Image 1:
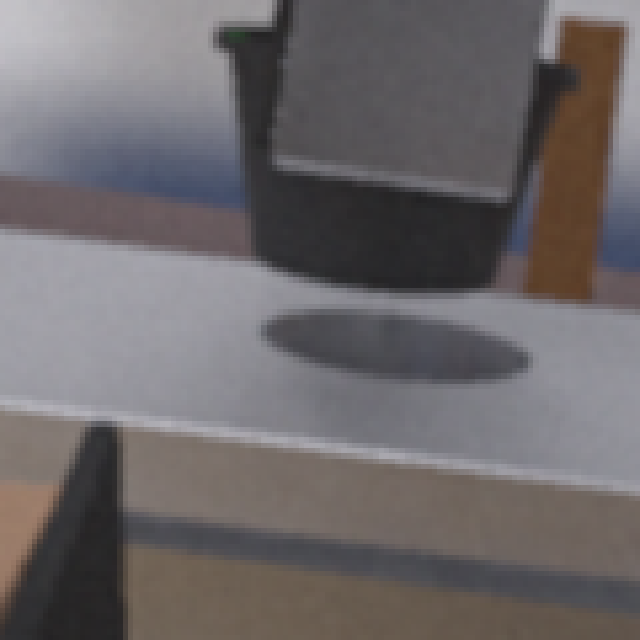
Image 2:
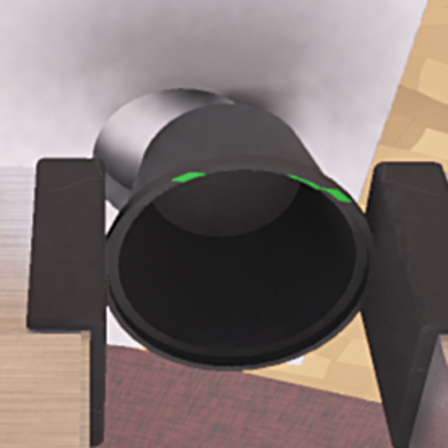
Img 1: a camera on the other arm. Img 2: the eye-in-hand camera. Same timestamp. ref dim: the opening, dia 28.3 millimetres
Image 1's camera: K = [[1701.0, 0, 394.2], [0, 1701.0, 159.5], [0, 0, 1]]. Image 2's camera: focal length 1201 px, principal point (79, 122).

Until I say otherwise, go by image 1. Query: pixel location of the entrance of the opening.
(395, 343)

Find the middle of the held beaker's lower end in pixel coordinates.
(373, 266)

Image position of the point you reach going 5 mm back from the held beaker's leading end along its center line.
(378, 220)

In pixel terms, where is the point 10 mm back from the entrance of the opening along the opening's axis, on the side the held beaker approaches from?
(407, 249)

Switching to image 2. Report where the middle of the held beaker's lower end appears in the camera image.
(223, 172)

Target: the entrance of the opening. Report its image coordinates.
(178, 161)

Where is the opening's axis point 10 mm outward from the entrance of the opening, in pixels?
(182, 200)

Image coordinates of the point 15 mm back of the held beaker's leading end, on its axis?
(232, 234)

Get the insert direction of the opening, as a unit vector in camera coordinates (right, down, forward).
[0.01, -0.57, 0.82]

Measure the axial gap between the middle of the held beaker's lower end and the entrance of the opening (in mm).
6.5

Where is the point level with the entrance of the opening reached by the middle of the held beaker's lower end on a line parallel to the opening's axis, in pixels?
(219, 148)

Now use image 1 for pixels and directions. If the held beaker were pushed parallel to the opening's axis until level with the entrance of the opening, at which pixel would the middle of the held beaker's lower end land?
(366, 326)

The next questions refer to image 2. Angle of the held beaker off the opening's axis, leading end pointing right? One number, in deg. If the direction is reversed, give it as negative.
0

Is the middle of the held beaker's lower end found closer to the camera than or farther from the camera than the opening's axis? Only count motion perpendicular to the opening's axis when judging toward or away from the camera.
closer

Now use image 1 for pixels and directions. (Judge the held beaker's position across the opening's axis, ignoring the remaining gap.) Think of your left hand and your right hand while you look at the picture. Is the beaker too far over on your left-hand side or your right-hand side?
It's too far over on the left-hand side.

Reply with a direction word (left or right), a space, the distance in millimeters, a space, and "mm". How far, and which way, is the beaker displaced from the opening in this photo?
left 3.3 mm
